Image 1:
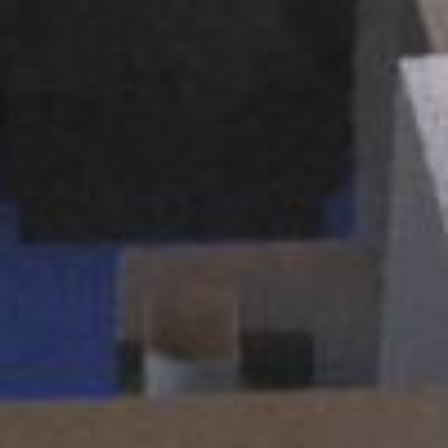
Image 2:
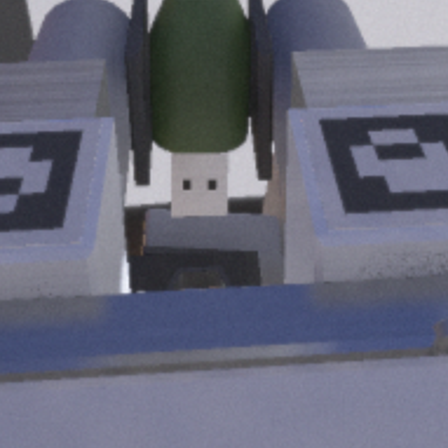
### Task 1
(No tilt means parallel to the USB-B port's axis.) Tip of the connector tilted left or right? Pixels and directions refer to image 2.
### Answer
Left
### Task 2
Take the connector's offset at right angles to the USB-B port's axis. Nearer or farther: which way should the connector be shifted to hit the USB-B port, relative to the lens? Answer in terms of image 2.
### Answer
Farther
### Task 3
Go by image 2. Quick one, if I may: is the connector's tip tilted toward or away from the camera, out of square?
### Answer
Toward
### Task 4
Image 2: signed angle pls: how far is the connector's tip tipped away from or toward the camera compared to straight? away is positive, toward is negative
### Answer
-2°
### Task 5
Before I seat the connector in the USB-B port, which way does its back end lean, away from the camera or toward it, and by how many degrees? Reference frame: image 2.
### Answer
Away from the camera, by 2 degrees.
